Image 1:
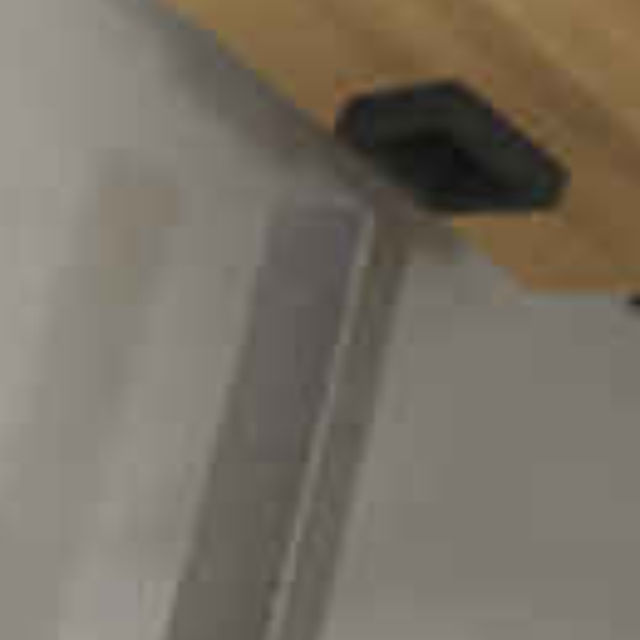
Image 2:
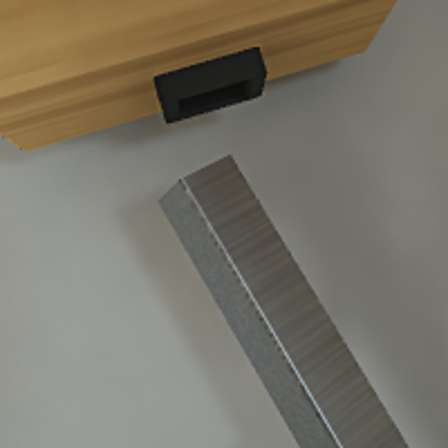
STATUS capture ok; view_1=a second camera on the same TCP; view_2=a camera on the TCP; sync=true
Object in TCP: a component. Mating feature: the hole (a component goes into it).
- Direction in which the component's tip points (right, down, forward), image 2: [-0.51, -0.83, 0.23]
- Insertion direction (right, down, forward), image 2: [-0.29, -0.92, 0.25]

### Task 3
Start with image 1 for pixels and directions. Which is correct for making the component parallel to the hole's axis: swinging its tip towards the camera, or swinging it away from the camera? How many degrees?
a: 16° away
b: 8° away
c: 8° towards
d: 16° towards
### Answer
b

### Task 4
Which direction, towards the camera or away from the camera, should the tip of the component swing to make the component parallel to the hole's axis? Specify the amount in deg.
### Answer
8° away

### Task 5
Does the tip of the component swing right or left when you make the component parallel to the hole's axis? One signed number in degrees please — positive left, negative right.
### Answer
-12

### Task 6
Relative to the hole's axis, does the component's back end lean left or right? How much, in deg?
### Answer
12° right

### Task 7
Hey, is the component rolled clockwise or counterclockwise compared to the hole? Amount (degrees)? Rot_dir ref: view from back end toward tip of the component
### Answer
27° clockwise
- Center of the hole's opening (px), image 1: (438, 168)
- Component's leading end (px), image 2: (193, 178)
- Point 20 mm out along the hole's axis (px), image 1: (355, 341)
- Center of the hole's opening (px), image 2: (214, 99)
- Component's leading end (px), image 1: (344, 222)
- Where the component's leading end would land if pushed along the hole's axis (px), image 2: (173, 111)
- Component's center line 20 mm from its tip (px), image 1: (294, 425)
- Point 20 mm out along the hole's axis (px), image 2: (253, 223)
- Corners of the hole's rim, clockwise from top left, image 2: (178, 101), (250, 79), (246, 97), (181, 116)
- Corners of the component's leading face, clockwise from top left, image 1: (274, 199), (374, 212), (414, 245), (317, 232)
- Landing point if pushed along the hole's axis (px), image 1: (390, 131)
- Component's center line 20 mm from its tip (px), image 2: (263, 295)

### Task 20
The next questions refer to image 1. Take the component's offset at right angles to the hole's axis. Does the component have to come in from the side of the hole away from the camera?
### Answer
No
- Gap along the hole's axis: 0.011 m
